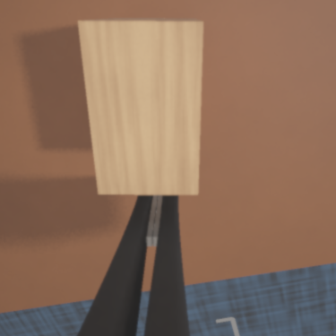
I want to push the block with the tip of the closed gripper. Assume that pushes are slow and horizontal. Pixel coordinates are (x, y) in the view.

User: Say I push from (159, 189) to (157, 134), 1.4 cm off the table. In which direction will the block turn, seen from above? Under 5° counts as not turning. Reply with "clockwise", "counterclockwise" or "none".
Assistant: none
